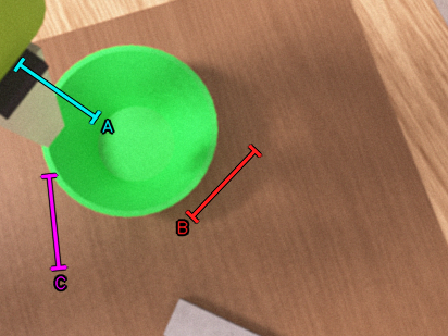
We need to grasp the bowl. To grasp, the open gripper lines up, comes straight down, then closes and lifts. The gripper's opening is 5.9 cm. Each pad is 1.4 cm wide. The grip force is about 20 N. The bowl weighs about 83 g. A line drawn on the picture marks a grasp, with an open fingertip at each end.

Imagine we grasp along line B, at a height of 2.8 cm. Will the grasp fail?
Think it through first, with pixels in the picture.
Open fingertips: [192, 216] and [255, 150]
Way in: clear.
Between the pads: nothing. They close 0.3 cm to the side of it.
Answer: Yes
